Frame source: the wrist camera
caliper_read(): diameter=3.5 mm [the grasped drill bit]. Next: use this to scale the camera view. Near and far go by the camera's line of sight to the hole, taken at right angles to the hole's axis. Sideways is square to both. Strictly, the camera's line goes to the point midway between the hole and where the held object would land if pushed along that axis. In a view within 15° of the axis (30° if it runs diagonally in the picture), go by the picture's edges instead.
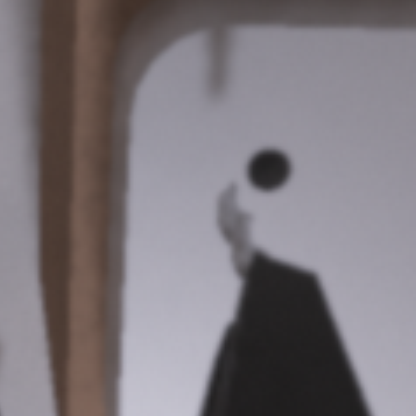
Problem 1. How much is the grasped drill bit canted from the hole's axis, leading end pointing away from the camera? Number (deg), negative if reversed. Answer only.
1.0
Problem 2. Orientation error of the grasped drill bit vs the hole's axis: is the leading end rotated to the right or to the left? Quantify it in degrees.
Right, 0.8 degrees
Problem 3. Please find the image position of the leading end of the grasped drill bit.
(226, 198)
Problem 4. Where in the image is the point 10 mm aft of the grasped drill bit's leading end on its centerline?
(242, 237)
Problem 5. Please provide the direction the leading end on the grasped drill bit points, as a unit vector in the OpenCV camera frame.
[-0.17, -0.39, 0.91]
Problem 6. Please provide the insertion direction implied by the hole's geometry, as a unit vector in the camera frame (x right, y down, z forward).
[-0.19, -0.40, 0.90]
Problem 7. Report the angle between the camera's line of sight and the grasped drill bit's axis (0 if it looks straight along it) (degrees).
22.2 degrees
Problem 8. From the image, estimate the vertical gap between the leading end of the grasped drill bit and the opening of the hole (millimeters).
6.1 mm
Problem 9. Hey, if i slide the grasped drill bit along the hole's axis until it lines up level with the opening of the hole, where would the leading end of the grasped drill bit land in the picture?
(216, 176)
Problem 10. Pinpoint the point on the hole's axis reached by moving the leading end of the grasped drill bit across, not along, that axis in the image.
(281, 192)
